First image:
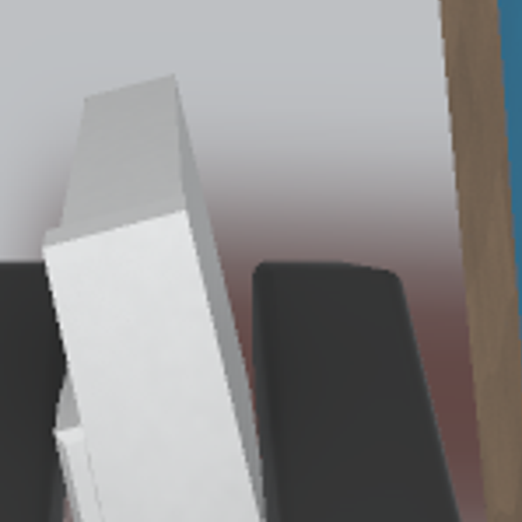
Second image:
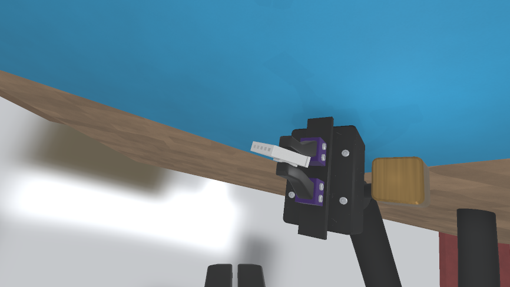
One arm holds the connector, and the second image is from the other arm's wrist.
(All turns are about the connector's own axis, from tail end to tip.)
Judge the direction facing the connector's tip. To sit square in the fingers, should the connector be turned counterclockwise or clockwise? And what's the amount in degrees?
14.0° counterclockwise
